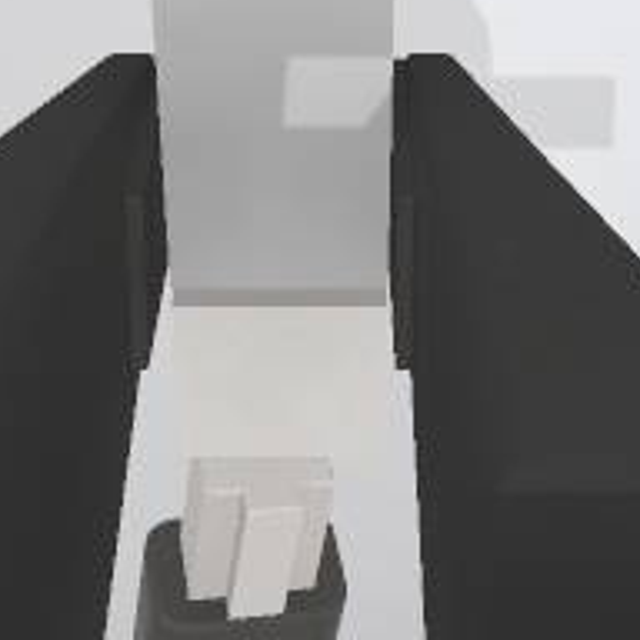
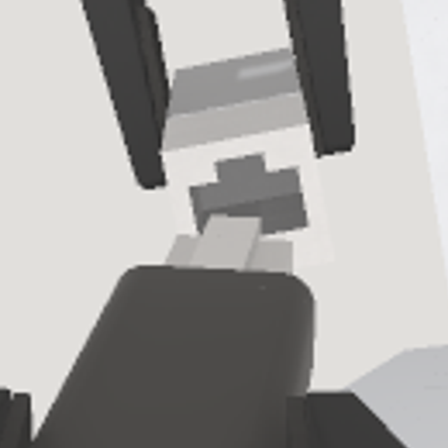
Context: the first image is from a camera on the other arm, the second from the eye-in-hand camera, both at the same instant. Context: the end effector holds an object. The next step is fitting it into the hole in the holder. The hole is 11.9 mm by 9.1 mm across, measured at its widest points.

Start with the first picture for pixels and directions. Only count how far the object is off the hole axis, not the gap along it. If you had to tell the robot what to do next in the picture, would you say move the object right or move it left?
I'd say move it right.
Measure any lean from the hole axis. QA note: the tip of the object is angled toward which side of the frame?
Right
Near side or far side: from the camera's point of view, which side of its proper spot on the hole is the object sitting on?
Far side
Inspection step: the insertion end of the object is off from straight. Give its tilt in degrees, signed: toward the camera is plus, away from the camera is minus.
2.3°
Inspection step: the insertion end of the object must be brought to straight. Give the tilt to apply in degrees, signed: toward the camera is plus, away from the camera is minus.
-2.3°
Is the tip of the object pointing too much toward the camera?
Yes
